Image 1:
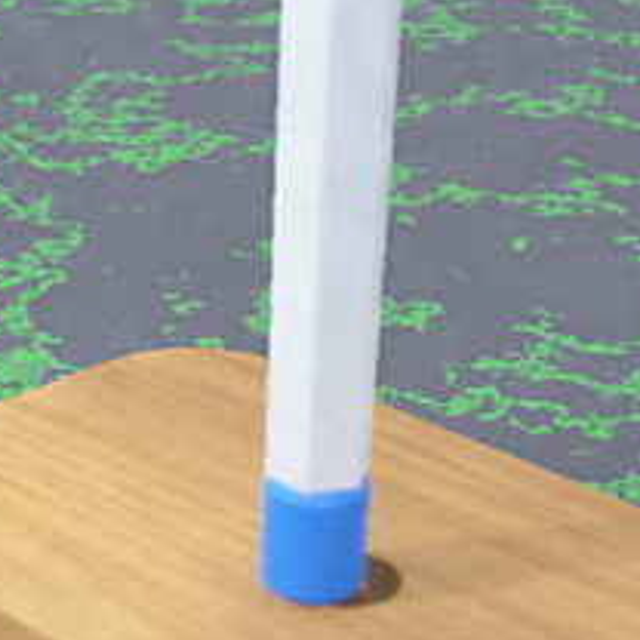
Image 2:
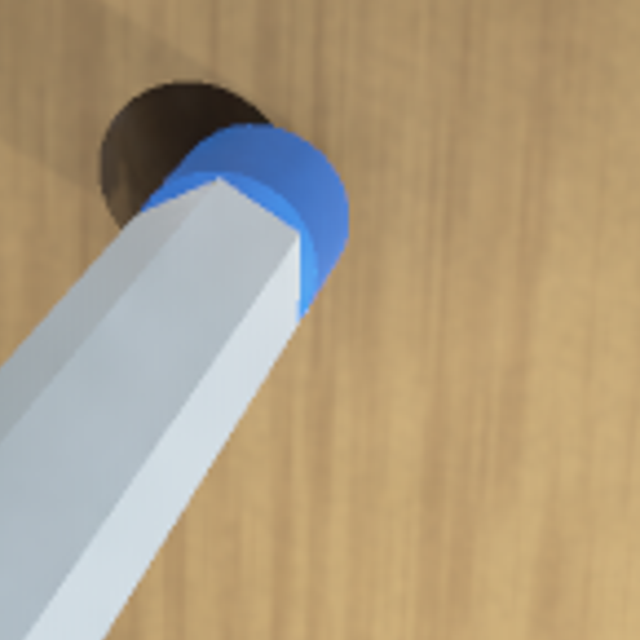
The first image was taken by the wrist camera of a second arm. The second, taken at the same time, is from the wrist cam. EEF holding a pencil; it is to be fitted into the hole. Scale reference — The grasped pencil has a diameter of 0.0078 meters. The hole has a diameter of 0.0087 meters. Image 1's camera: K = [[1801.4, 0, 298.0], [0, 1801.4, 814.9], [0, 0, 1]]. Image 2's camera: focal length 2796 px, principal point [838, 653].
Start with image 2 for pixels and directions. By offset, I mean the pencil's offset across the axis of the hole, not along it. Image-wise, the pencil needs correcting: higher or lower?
Higher
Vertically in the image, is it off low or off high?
Low
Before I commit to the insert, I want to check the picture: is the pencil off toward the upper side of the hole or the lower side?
It's off toward the lower side in the picture.
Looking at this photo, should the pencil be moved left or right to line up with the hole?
It should be moved left.
